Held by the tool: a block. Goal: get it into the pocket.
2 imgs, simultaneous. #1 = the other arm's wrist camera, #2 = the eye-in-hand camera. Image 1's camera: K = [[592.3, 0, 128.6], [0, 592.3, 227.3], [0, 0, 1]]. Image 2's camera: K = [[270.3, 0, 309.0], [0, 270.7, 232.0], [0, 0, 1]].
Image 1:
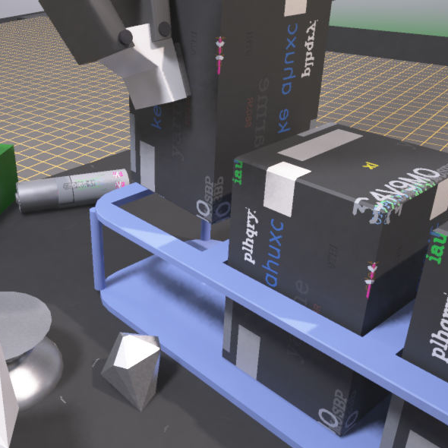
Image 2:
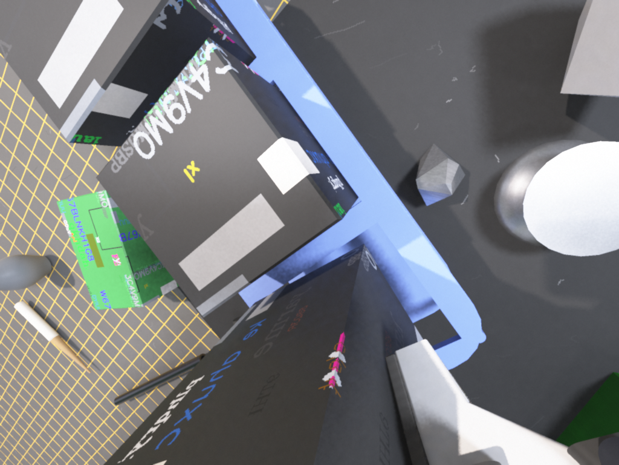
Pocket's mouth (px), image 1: (201, 205)
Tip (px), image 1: (217, 185)
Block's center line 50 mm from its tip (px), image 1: (223, 63)
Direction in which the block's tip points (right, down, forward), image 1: [0.03, 0.88, 0.47]
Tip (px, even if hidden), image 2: (340, 329)
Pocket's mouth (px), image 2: (359, 313)
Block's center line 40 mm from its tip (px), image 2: (318, 419)
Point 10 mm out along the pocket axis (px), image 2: (357, 327)
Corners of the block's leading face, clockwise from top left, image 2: (258, 302), (363, 245), (434, 360), (321, 399)
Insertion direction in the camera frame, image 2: [0.25, -0.23, 0.94]
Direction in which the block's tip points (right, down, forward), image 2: [0.25, -0.23, 0.94]
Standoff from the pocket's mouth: 0.0070 m
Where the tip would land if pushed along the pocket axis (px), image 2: (343, 320)
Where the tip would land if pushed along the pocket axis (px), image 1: (216, 200)
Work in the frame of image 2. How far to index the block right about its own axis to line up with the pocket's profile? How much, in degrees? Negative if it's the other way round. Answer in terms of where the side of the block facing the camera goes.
-5
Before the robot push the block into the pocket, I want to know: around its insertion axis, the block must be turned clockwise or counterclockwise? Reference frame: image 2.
Counterclockwise
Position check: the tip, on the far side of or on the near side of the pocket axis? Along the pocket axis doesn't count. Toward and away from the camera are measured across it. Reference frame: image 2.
Far side
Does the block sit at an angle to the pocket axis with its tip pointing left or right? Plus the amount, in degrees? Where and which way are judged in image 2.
0 degrees
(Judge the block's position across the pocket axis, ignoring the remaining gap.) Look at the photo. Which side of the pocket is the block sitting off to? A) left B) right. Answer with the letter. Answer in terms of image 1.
B
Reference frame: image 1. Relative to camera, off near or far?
Far
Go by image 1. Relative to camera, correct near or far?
Near
